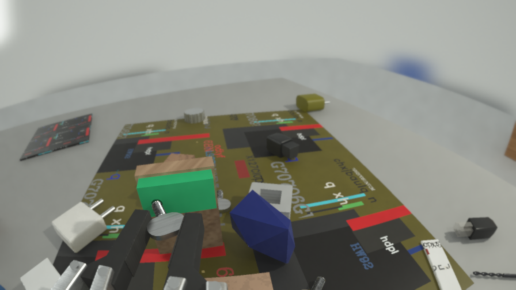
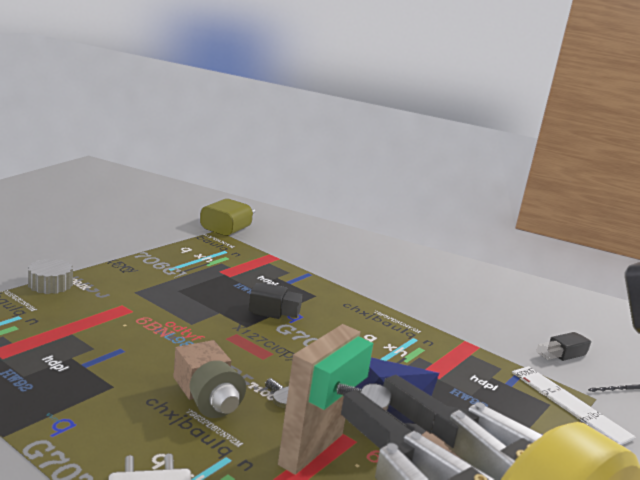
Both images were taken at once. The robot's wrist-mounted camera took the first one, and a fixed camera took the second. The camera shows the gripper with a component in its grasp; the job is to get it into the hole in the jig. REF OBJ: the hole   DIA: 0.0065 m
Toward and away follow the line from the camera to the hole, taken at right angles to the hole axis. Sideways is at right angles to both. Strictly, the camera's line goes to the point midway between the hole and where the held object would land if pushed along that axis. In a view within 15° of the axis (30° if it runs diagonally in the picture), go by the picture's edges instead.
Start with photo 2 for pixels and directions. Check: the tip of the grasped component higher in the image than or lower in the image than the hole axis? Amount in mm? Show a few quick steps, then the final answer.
Tip at (338, 388), hole at (336, 387)
Gap along the axis ≈ 1.0 mm
Pushed straight in, it lands at (336, 387)
Its miss has a component of 0.4 px down in the image
Scale that way ≈ 2.04 px/mm
Offset = 0.4 / 2.04 = 0.2 mm
=> Lower, 0.2 mm
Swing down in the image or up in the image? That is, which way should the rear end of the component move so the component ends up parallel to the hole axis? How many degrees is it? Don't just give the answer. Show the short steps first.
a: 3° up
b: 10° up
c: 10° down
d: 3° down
Tip at (338, 388)
20 mm back along its center line: (377, 399)
If it were straight, that would be at (372, 405)
The difference has a component of 7.3 px up in the image
At about 2.09 px/mm, that's 7.3 / 2.09 = 3.5 mm
Its rear end leans asin(3.5 / 20) = 10° that way, so its tip points down in the image
=> c
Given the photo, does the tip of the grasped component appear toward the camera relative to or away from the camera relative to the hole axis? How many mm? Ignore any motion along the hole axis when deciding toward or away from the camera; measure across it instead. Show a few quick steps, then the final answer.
Photo 2: tip at (338, 388), hole at (336, 387)
Photo 1: tip at (156, 205), hole at (156, 203)
Let g be the gap along the axis, d the offset away from photo 2's camera, and s the offset downward in photo 2
s ≈ 0.2 mm
In photo 2 it looks 0.9 mm out along the axis: 0.92 g + 0.39 d = 0.9
In photo 1 it looks -0.1 mm across the axis (right is positive): 0.94 d - 0.35 s = -0.1
Solving: g = 1.0 mm, d = 0.0 mm
=> 0.0 mm
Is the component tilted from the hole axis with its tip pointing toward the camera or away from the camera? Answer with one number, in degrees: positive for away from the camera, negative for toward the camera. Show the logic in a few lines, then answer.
If it were straight, the component would be seen about 67° from end-on
It's seen about 83° from end-on
Its rear end leans 83 - 67 = 16° away from the camera, so its tip points toward the camera
=> -16
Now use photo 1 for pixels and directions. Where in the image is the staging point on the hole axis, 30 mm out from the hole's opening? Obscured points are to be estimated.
(155, 243)
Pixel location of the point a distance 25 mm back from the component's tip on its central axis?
(170, 233)
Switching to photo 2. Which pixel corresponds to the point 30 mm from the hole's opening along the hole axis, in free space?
(389, 412)
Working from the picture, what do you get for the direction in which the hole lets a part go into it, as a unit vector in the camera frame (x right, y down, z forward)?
[-0.82, -0.31, 0.48]
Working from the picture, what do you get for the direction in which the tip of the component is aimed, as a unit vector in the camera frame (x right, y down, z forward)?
[-0.95, -0.23, 0.20]
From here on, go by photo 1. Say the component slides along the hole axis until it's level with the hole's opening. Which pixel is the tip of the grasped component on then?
(156, 204)
